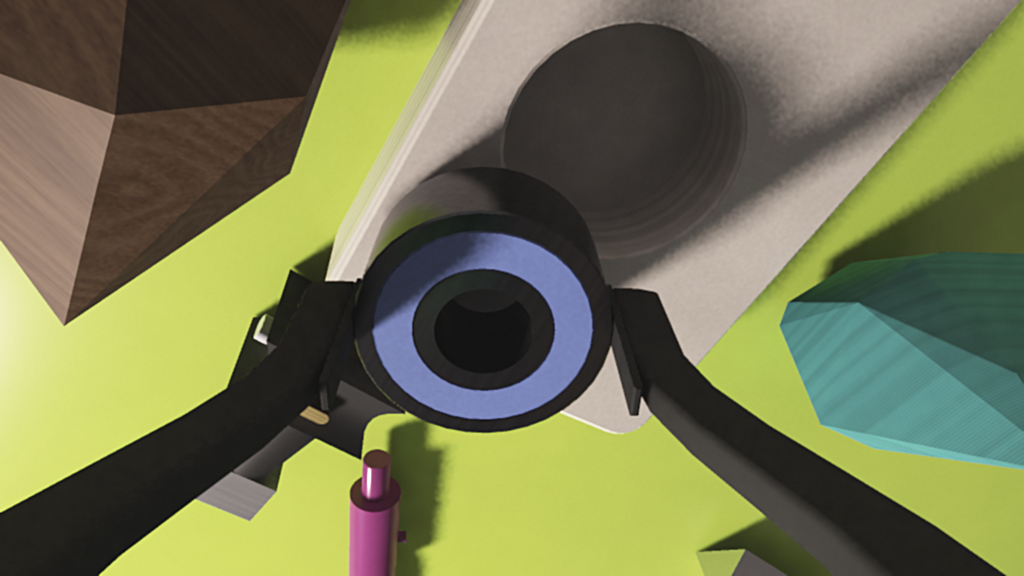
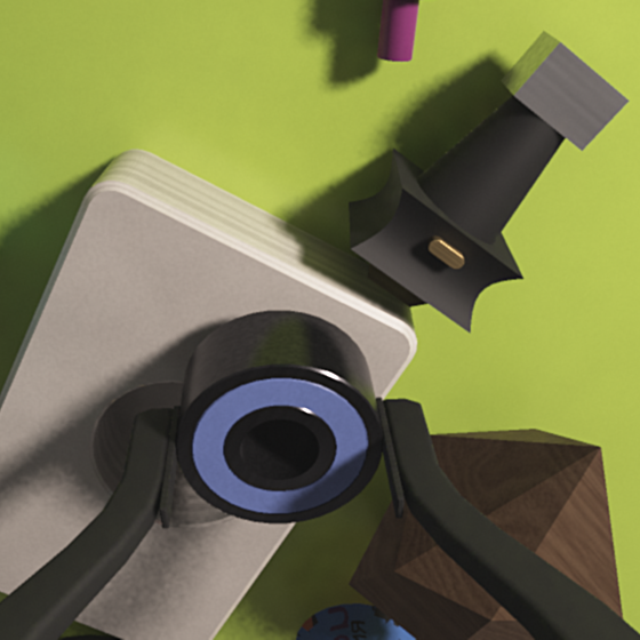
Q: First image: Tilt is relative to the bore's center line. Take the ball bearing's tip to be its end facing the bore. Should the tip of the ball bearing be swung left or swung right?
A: It should be swung left.

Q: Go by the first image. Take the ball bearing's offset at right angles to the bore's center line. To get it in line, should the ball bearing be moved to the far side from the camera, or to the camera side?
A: To the camera side, 10 mm.

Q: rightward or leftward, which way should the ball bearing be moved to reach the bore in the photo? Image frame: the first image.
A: rightward

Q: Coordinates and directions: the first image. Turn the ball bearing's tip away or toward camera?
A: toward
